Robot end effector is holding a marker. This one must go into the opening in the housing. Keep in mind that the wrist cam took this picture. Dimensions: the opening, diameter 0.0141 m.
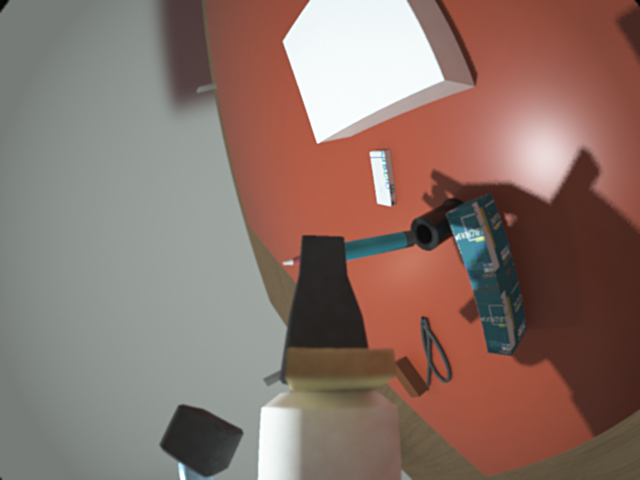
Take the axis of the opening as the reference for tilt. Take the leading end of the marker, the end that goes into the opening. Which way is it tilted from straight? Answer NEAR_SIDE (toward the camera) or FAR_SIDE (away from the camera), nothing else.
NEAR_SIDE
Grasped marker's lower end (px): x=411, y=238
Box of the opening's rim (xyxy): [415, 224, 431, 244]
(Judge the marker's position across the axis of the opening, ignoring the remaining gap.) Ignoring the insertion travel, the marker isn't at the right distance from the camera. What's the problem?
It's too far from the camera.
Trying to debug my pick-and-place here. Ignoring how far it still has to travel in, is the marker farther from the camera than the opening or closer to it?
Farther
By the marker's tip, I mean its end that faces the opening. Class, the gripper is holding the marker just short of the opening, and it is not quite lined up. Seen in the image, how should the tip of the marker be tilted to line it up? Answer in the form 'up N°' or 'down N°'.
up 14°
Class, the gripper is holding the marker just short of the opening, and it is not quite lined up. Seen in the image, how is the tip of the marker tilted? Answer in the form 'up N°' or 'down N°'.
down 14°
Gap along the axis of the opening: 6 mm
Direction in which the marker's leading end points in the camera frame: [0.94, -0.17, 0.30]
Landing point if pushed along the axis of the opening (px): x=417, y=235
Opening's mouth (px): x=423, y=234
